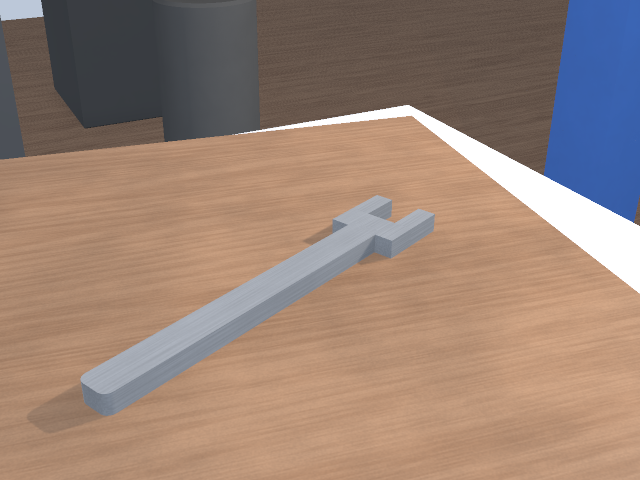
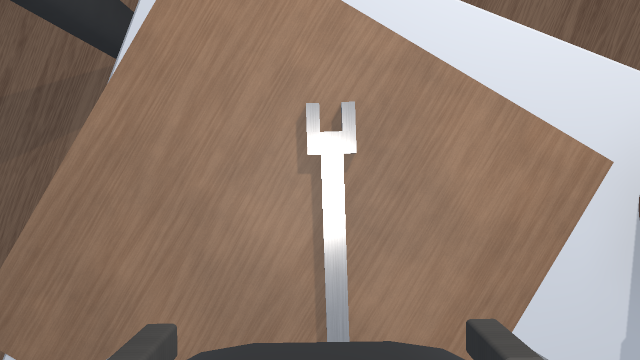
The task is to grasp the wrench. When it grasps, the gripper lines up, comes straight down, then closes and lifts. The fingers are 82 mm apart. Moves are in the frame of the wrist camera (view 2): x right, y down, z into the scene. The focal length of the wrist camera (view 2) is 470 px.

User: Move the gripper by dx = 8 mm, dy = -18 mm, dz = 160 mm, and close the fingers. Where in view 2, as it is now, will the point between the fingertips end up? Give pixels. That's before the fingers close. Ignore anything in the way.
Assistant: [333, 223]

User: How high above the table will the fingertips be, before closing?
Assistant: 5 mm

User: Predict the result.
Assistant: It's held firmly, and lifts cleanly.
